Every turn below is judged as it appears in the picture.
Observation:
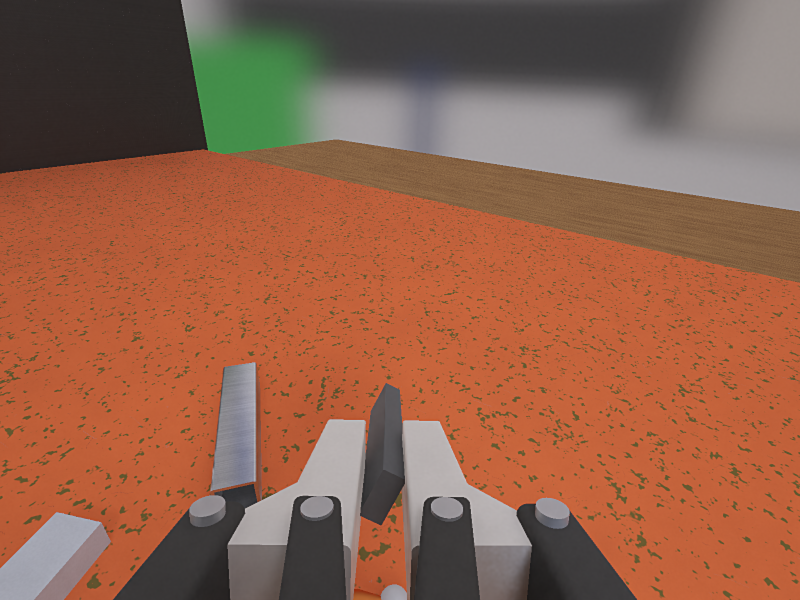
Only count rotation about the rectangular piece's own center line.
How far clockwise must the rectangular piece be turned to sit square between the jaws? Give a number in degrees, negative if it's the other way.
-26
